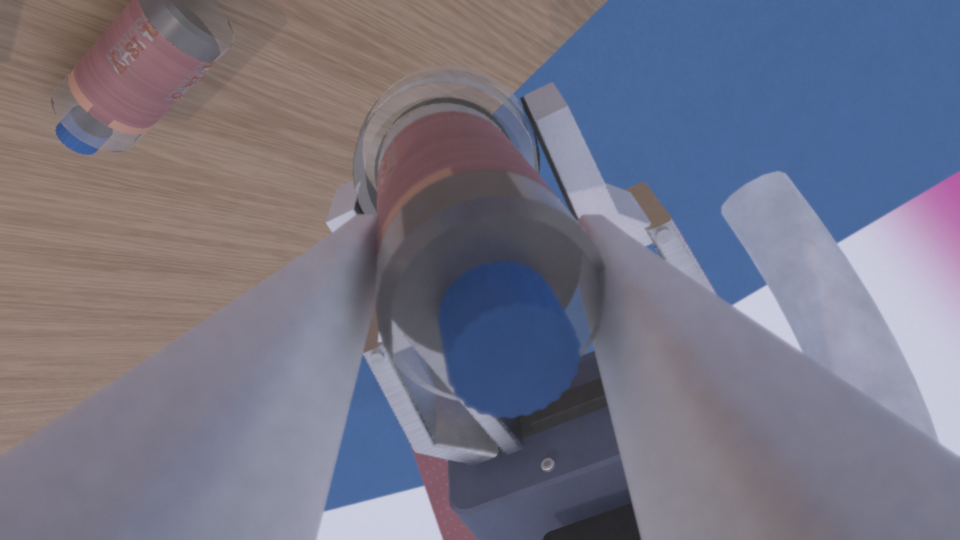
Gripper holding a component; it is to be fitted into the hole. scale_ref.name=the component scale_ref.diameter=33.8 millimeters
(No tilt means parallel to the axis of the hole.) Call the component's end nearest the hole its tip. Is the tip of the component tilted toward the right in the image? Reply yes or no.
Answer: no
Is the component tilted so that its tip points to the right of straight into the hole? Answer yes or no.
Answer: no
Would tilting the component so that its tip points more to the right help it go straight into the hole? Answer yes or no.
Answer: yes
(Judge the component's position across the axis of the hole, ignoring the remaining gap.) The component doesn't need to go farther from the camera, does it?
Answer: Yes, it does.
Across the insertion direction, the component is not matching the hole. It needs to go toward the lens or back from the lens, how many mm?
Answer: Back from the lens, 3.6 mm.
